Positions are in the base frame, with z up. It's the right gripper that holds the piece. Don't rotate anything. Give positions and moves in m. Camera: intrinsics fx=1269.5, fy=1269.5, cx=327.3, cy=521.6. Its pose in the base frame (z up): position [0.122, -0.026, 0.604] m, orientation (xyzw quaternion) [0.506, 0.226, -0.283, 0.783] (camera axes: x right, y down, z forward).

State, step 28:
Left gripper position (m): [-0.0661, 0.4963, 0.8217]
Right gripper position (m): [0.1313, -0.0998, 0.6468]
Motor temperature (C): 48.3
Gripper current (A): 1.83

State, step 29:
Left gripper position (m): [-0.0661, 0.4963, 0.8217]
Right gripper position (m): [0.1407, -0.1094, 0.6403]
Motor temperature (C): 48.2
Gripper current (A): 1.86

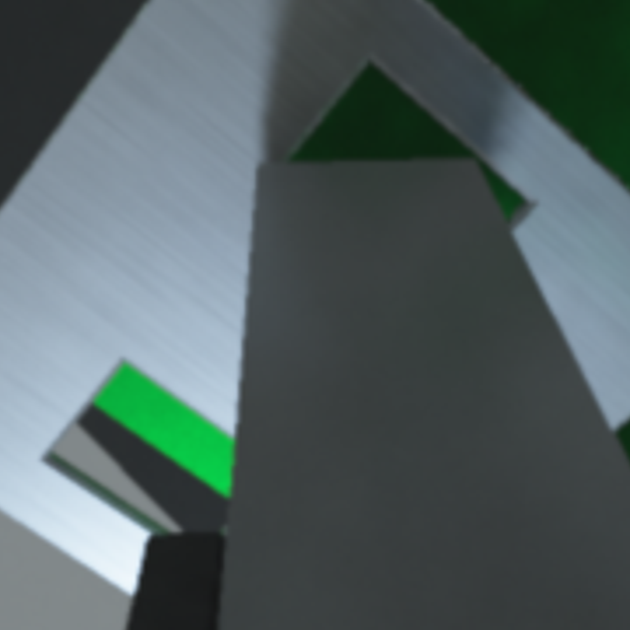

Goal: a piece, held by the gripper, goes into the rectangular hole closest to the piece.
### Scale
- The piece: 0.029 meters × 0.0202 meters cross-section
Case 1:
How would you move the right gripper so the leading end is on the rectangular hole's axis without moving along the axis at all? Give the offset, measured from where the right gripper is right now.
[0.0007, -0.0002, -0.0070]

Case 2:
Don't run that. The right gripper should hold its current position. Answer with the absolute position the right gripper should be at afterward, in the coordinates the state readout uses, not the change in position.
[0.1407, -0.1094, 0.6403]
